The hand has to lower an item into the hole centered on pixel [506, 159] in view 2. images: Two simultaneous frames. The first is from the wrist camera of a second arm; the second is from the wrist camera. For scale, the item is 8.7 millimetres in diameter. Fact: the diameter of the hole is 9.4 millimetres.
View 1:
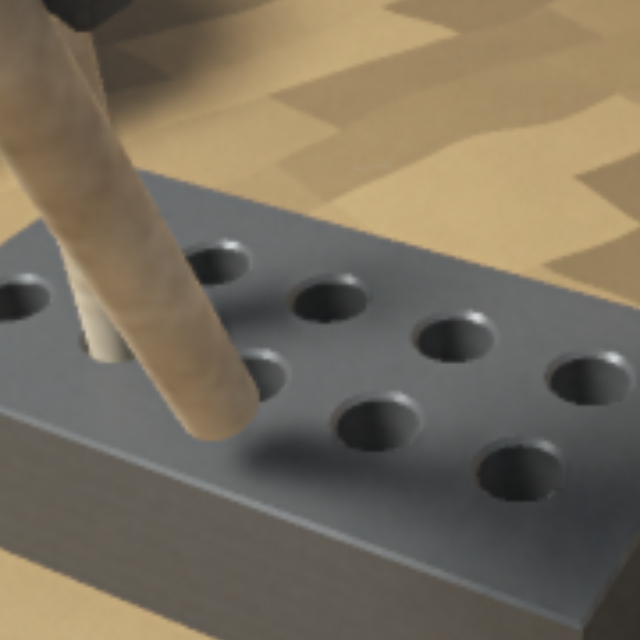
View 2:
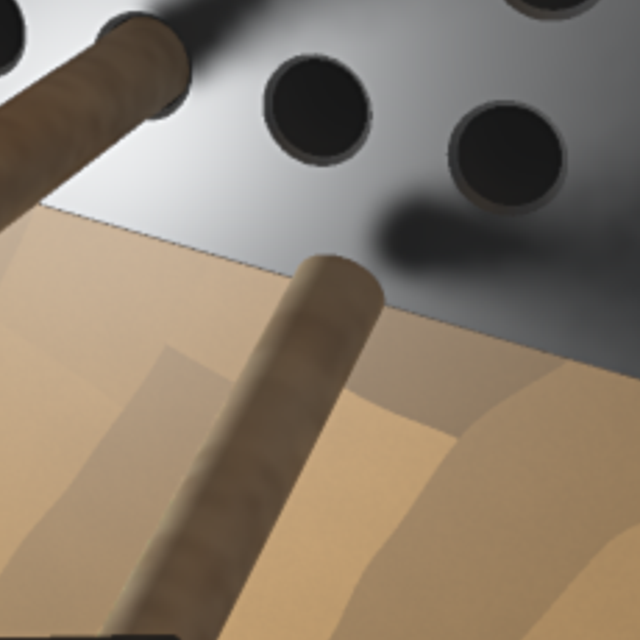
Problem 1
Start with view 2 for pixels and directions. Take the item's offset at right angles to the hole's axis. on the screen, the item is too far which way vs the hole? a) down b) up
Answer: a
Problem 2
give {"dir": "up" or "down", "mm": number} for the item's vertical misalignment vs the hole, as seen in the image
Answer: {"dir": "down", "mm": 12.3}
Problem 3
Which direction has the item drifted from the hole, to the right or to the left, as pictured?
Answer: It has drifted to the left.
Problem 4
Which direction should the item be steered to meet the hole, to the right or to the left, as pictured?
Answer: It should be steered to the right.
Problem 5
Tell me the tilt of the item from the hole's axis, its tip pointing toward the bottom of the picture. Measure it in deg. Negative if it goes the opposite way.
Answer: -20
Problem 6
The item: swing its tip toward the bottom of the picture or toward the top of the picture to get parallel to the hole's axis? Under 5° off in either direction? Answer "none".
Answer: down
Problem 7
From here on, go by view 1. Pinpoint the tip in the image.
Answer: [219, 405]
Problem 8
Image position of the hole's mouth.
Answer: [377, 420]
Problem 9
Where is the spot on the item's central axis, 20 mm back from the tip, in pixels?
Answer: [146, 286]
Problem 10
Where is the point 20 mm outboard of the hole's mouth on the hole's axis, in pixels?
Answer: [362, 267]
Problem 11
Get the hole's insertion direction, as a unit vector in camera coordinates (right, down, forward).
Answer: [0.01, 0.70, 0.71]
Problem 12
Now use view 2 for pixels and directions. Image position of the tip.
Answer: [339, 289]
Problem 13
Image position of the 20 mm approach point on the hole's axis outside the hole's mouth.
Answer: [435, 247]
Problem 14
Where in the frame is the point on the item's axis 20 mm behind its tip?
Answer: [256, 449]
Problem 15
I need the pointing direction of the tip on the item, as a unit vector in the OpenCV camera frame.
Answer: [0.44, -0.75, 0.49]
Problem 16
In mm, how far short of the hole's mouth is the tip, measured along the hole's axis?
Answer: 7.5 mm
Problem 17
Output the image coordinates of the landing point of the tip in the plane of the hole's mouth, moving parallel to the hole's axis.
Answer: [367, 257]
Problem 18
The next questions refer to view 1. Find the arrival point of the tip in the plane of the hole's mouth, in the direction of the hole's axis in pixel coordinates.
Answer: [230, 459]
